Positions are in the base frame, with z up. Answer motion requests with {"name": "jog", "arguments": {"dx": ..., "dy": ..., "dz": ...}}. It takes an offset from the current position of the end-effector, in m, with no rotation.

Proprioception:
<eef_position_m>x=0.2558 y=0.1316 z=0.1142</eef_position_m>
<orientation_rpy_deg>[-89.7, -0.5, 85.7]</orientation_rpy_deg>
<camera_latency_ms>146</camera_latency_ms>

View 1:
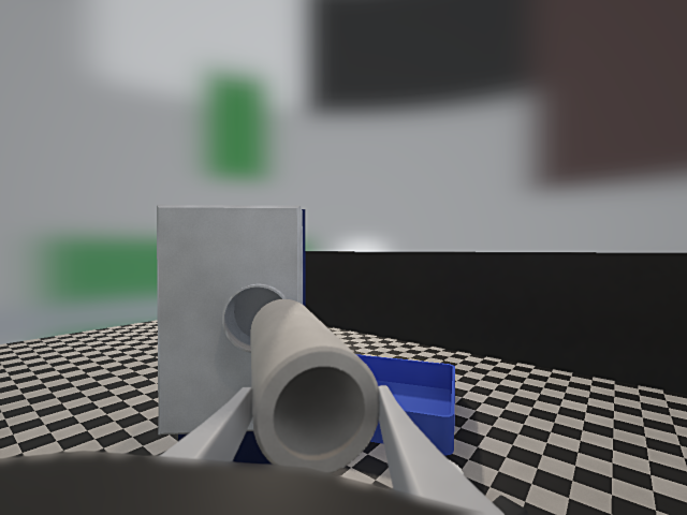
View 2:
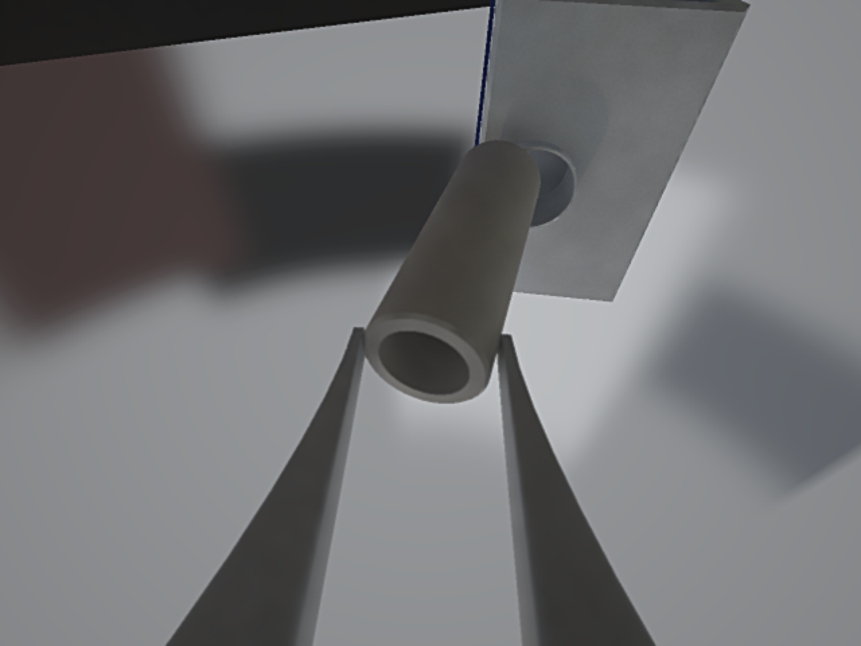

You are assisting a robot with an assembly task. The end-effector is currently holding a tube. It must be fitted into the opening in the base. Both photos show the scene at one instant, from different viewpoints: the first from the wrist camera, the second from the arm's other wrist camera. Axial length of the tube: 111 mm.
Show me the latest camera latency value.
146 ms
